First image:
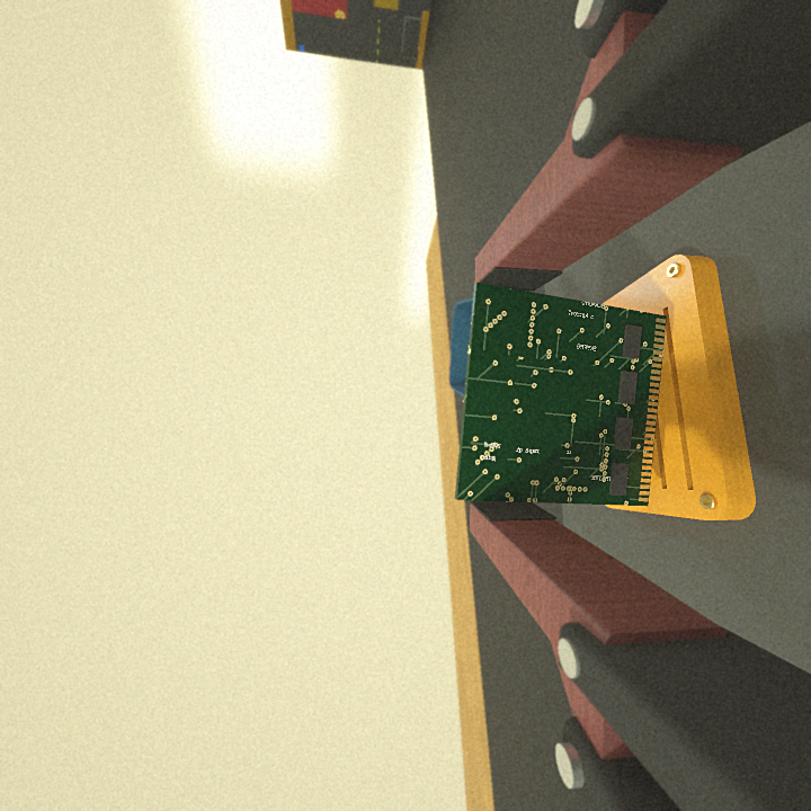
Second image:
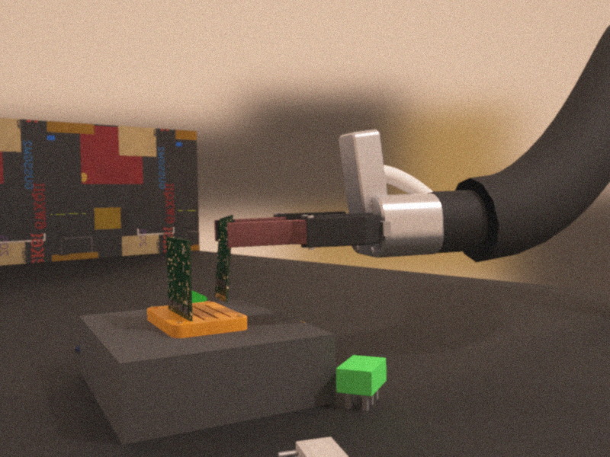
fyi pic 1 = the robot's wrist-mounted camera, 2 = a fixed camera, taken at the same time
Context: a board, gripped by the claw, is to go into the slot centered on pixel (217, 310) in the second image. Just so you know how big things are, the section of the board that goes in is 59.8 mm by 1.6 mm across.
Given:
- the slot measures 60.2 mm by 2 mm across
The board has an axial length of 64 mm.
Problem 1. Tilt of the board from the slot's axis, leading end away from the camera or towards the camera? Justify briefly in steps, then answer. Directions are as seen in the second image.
If it were straight, the board would be seen about 81° from end-on
It's seen about 86° from end-on
Its rear end leans 86 - 81 = 5° away from the camera, so its leading end points towards the camera
Answer: Towards

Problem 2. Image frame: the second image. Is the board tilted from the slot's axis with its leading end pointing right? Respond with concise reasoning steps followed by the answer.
Leading end at [220, 299]
50 mm back along its center line: [224, 235]
If it were straight, that would be at [219, 235]
The difference has a component of 5.6 px right
At about 1.3 px/mm, that's 5.6 / 1.3 = 4.3 mm
Its rear end leans asin(4.3 / 50) = 5° that way, so its leading end points left
Answer: No

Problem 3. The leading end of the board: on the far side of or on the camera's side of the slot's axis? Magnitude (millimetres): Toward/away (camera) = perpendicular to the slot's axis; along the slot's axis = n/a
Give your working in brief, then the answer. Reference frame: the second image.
The second image: leading end at [220, 299], slot at [217, 310]
The first image: leading end at [655, 411], slot at [677, 394]
Let g be the gap along the axis, d the offset away from the second image's camera, and s the offset to the right in the second image
s ≈ 2.9 mm
In the second image it looks 8.5 mm out along the axis: 0.98 g + 0.18 d = 8.5
In the first image it looks 5.3 mm across the axis (down is positive): -0.99 d + 0.11 s = 5.3
Solving: g = 9.6 mm, d = -5.0 mm
Answer: Camera's side, 5.0 mm

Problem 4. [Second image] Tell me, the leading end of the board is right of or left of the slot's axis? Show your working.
Leading end at [220, 299], slot at [217, 310]
Gap along the axis ≈ 9.6 mm
Pushed straight in, it lands at [221, 311]
Its miss has a component of 3.8 px right
Scale that way ≈ 1.3 px/mm
Offset = 3.8 / 1.3 = 2.9 mm
Answer: Right

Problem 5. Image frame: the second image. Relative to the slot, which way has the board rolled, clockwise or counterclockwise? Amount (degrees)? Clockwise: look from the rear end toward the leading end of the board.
Clockwise, 12°

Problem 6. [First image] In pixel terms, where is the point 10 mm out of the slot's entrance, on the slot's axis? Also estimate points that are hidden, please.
[649, 394]

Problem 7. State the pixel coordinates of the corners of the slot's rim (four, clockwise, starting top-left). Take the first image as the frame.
[663, 310], [667, 308], [693, 488], [687, 487]

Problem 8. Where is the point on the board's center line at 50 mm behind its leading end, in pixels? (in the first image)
[512, 396]

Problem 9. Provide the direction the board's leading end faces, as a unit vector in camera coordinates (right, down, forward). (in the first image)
[0.97, 0.09, 0.23]

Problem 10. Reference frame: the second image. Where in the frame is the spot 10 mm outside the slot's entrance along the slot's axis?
[217, 298]

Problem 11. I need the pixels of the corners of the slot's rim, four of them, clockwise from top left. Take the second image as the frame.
[204, 305], [206, 305], [232, 316], [229, 317]

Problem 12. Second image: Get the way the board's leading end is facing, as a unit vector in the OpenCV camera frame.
[-0.05, 1.00, -0.05]

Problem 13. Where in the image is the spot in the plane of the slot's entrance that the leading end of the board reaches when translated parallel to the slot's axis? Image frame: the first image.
[682, 411]

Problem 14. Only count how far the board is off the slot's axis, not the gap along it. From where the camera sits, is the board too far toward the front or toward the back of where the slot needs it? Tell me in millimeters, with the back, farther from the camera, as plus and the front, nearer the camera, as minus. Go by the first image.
-2.2 mm
